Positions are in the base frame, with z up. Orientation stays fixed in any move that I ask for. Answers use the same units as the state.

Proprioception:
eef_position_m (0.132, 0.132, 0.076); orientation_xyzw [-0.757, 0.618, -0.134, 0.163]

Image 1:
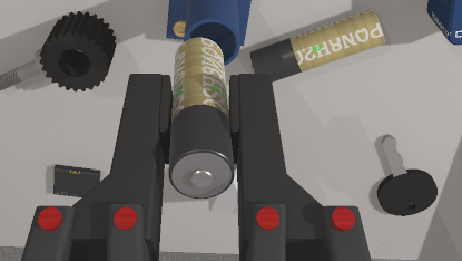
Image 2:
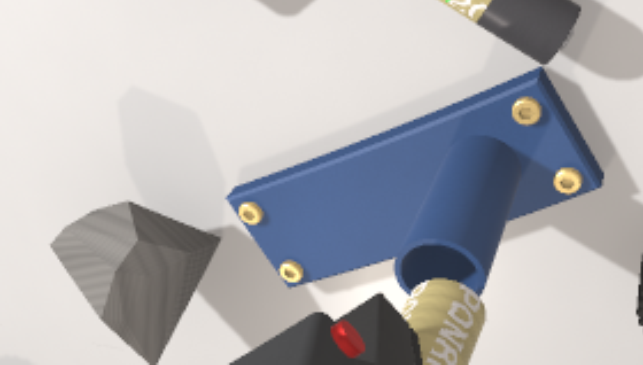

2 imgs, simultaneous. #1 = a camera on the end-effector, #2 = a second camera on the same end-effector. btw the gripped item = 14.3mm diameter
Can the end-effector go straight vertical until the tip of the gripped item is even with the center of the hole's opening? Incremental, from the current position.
(0.000, 0.000, -0.006)
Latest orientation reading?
[-0.757, 0.618, -0.134, 0.163]
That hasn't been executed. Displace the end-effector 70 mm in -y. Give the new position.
(0.132, 0.062, 0.076)
